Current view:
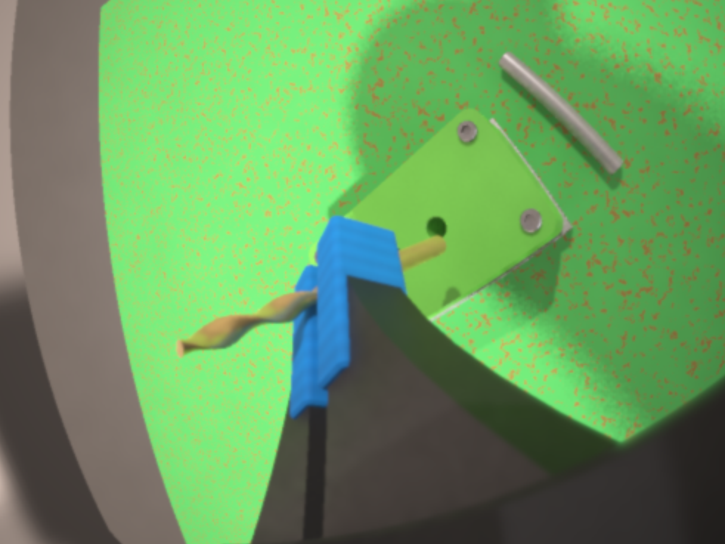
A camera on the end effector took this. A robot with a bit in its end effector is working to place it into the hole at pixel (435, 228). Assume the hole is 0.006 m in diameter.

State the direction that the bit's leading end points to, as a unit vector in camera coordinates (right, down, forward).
[0.77, -0.21, 0.60]
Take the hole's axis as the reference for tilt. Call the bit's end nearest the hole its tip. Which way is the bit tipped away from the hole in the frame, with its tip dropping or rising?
rising
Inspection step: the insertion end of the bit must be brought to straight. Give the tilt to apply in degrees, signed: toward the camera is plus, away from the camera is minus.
-10°
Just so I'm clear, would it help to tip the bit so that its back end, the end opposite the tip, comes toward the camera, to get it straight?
Yes
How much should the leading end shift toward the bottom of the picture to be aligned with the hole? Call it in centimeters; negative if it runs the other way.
-0.39
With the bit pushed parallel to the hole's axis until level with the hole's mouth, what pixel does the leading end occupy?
(463, 242)
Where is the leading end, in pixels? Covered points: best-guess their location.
(439, 244)
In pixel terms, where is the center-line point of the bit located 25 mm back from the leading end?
(361, 278)
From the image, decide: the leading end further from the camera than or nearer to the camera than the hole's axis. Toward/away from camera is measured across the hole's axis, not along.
nearer
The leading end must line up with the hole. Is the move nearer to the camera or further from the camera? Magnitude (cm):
0.76 cm further
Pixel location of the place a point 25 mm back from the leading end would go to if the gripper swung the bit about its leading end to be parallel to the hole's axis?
(378, 250)
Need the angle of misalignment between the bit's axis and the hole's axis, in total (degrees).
14
